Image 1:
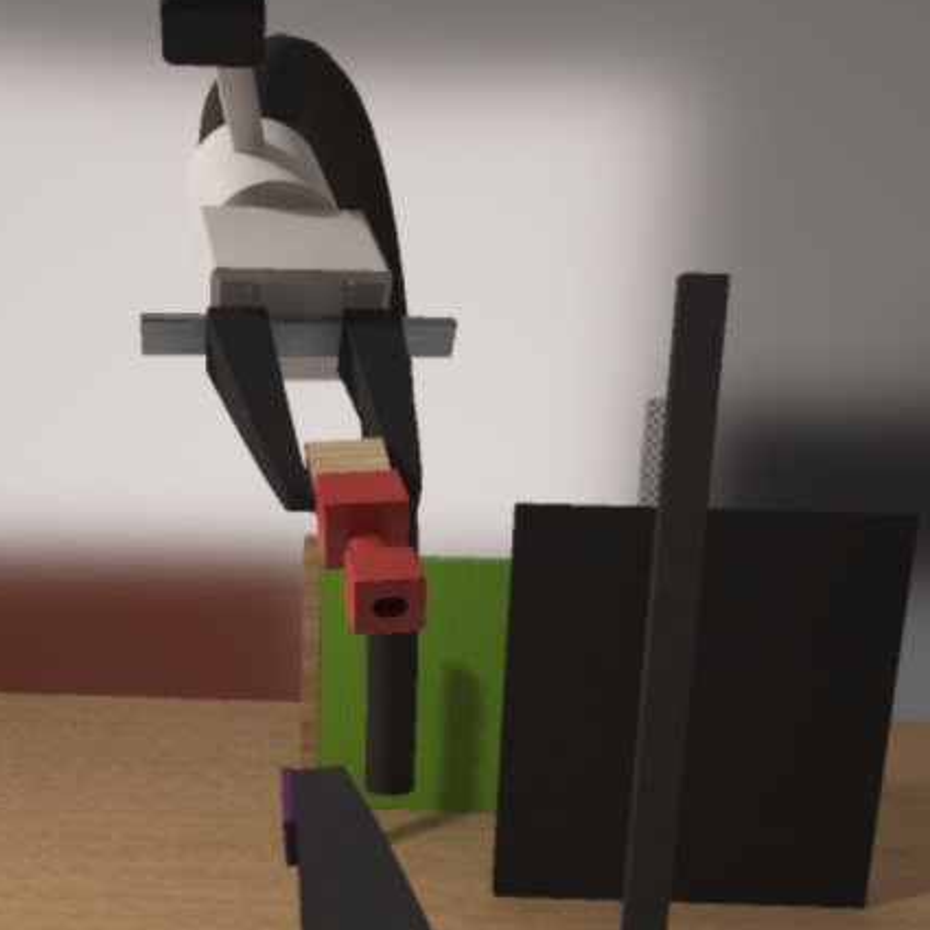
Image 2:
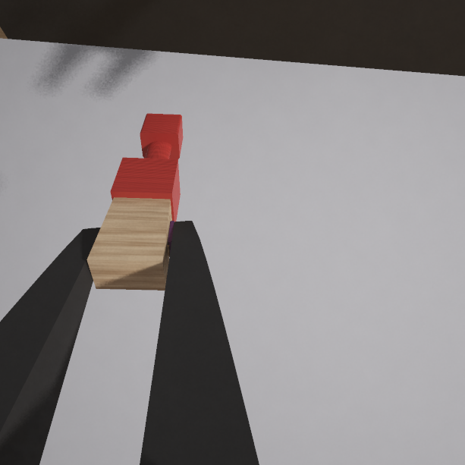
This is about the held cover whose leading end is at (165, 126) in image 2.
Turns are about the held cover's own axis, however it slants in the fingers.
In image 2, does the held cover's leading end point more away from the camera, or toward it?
away
